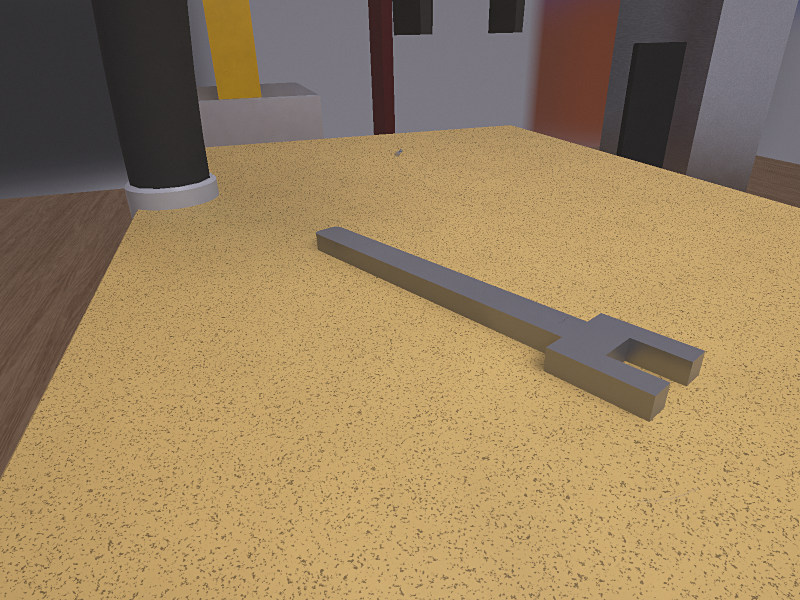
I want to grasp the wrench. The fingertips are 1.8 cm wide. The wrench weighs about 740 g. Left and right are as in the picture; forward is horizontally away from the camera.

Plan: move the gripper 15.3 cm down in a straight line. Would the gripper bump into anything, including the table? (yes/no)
yes
